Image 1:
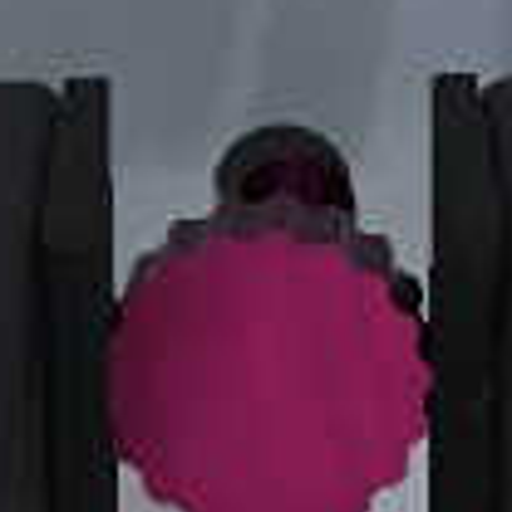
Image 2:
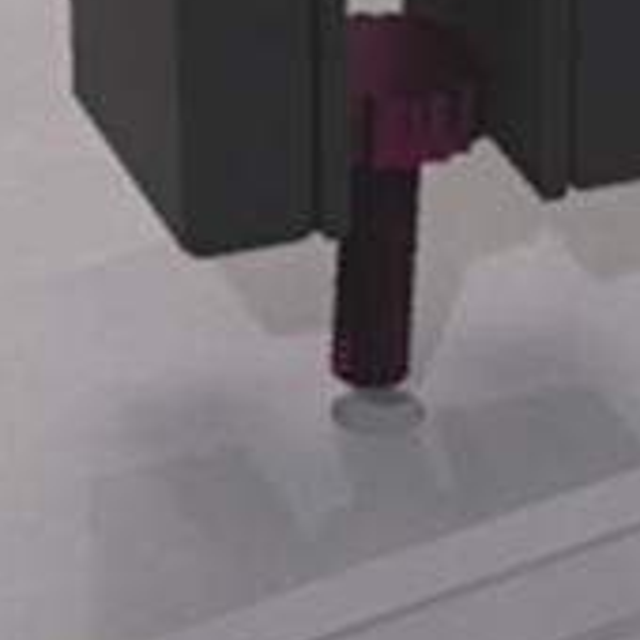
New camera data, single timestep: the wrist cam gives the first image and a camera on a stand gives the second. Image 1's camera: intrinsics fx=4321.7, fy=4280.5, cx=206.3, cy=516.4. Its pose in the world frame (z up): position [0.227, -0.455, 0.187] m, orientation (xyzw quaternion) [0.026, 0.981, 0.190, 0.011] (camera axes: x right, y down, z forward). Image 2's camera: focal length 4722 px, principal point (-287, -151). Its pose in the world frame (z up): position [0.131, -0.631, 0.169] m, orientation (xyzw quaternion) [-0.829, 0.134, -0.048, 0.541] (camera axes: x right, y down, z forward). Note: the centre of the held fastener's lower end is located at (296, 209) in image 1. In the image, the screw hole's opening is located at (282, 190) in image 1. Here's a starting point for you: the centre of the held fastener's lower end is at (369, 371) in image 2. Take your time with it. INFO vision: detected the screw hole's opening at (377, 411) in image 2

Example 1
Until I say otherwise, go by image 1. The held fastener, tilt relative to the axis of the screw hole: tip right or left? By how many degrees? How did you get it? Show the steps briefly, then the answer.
Tip at (296, 209)
20 mm back along its center line: (267, 377)
If it were straight, that would be at (301, 378)
The difference has a component of 34.0 px left
At about 27.83 px/mm, that's 34.0 / 27.83 = 1.2 mm
Its tail end leans asin(1.2 / 20) = 3° that way, so its tip points right
Final answer: Right, 3°
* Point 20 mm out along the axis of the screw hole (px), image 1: (284, 354)
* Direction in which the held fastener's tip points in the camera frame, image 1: [0.07, -0.37, 0.93]
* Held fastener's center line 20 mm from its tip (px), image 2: (386, 74)
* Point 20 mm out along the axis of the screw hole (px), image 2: (375, 119)
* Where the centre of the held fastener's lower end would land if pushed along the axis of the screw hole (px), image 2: (369, 414)
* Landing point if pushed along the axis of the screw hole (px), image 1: (296, 187)

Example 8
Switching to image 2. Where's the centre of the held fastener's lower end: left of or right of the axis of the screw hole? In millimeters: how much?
Left, 0.5 mm
